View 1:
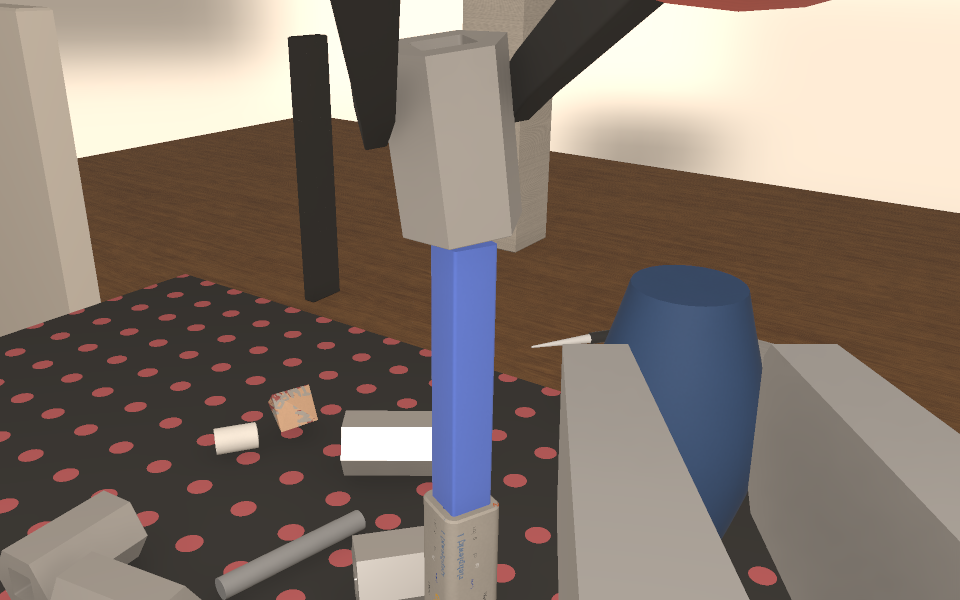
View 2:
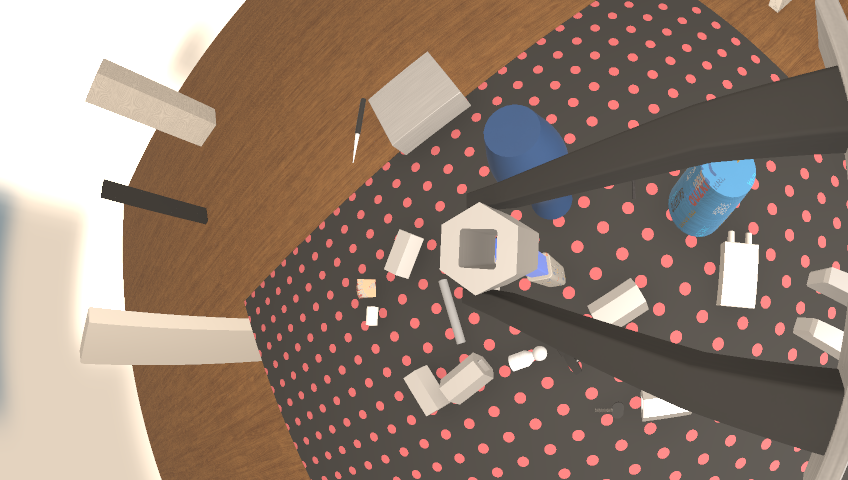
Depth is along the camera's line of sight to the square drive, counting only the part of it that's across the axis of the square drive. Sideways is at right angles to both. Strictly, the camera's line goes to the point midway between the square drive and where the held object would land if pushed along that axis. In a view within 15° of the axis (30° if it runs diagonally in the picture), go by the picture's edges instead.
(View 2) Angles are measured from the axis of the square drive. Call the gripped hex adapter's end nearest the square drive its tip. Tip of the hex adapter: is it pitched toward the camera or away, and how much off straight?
Away, 5.3°
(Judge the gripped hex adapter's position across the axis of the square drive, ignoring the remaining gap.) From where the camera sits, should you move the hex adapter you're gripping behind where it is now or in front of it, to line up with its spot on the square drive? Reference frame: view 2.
Behind
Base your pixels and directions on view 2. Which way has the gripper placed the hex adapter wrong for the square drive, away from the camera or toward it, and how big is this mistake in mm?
Toward the camera, 2.3 mm.
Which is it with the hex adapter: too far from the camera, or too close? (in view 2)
Too close to the camera, 2.3 mm.
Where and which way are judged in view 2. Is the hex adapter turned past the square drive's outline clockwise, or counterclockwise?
clockwise
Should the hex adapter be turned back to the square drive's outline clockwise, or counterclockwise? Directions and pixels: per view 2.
counterclockwise
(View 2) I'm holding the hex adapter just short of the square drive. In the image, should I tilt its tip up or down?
Down
